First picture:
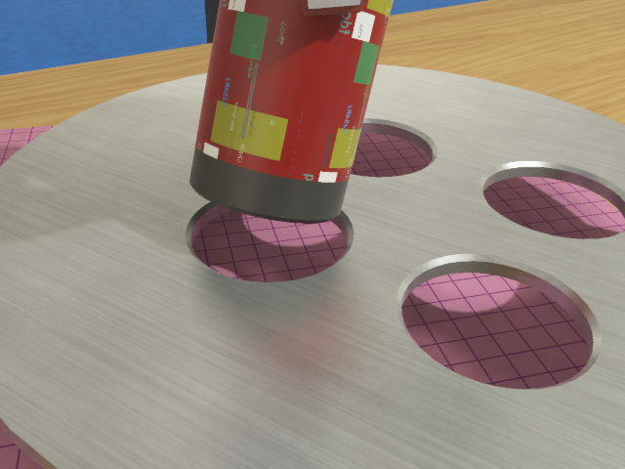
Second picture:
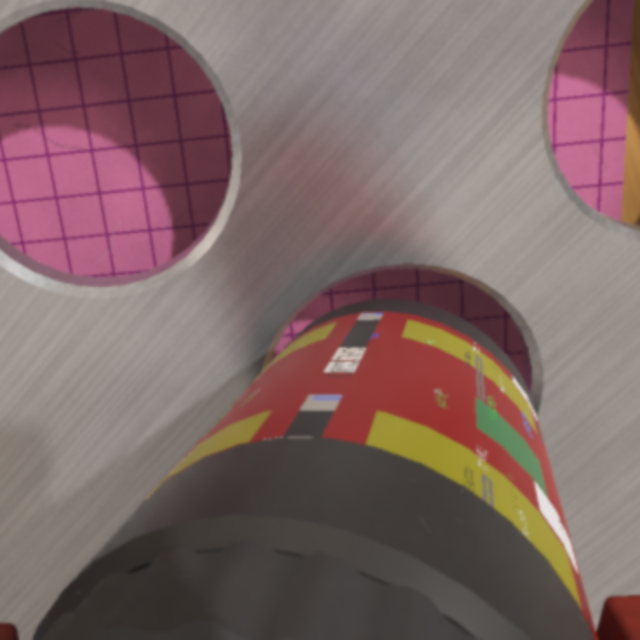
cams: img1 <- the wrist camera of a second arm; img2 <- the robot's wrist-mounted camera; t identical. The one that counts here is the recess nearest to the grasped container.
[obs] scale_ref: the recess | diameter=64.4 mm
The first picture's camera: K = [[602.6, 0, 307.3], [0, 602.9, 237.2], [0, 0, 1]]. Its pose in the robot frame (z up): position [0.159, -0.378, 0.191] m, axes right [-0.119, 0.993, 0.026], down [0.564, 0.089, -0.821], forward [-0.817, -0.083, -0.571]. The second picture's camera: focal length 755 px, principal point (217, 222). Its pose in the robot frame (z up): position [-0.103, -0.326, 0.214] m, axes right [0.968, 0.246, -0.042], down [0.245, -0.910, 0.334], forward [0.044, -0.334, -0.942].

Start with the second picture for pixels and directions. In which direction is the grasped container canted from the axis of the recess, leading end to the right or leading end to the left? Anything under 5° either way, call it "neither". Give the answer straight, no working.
Right
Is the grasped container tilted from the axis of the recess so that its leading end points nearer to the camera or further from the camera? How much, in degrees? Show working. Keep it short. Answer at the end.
Leading end at (394, 429)
50 mm back along its center line: (367, 534)
If it were straight, that would be at (447, 606)
The difference has a component of 73.9 px nearer to the camera
At about 4.79 px/mm, that's 73.9 / 4.79 = 15.4 mm
Its tail end leans asin(15.4 / 50) = 18° that way, so its leading end points further from the camera
=> Further, 18°
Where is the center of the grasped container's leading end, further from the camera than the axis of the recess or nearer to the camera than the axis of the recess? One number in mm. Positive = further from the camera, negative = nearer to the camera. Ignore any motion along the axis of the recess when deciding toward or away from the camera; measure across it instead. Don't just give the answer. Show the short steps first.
The second picture: leading end at (394, 429), recess at (399, 393)
The first picture: leading end at (265, 199), recess at (270, 229)
Let g be the gap along the axis, d the offset away from the second picture's camera, and s the offset to the right in the second picture
s ≈ -3.8 mm
In the second picture it looks 7.2 mm out along the axis: 0.56 g + 0.83 d + 0.01 s = 7.2
In the first picture it looks 12.2 mm out along the axis: 0.83 g - 0.22 d - 0.51 s = 12.2
Solving: g = 12.4 mm, d = 0.3 mm
=> 0.3
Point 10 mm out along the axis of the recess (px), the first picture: (270, 208)
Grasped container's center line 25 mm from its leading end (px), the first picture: (277, 138)
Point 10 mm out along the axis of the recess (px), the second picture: (407, 416)
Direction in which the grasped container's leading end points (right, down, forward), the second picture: [0.31, -0.09, 0.95]
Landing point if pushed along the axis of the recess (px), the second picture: (385, 398)
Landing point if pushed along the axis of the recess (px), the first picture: (265, 225)
